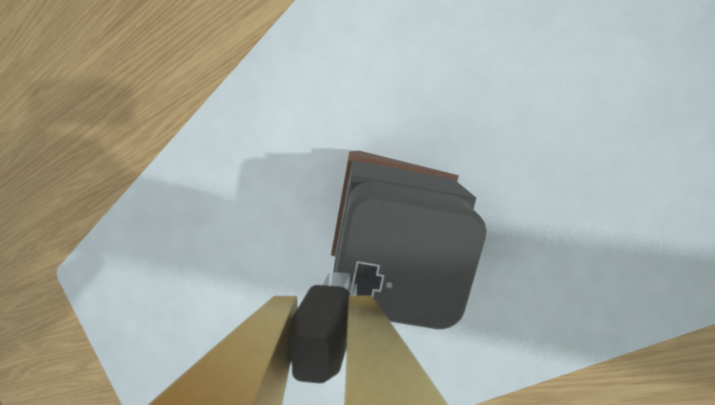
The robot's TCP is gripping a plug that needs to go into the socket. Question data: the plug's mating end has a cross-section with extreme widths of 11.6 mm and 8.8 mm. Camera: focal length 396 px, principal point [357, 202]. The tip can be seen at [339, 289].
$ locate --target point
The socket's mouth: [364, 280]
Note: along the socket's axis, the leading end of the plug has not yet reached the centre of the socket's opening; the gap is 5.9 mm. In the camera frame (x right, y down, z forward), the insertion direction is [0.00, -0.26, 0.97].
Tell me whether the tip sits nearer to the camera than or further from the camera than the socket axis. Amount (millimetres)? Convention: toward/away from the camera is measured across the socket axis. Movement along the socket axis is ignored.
0 mm

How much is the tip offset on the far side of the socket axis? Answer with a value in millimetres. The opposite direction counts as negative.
0

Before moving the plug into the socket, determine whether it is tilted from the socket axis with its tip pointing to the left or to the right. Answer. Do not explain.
right

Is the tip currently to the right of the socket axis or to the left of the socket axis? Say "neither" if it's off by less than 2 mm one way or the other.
left

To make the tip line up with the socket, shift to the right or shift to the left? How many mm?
right, 8 mm

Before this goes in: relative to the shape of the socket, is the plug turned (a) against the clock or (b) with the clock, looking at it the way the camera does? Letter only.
a

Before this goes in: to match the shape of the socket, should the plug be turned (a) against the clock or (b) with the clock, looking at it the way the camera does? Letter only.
b

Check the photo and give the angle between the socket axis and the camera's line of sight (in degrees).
26.0°

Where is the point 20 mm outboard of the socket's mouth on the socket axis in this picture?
[366, 311]

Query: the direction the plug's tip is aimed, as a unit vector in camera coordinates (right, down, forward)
[0.14, -0.23, 0.96]

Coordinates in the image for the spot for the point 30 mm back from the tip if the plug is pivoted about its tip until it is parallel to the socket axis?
[334, 346]

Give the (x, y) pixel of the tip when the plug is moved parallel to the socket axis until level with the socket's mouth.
[340, 280]
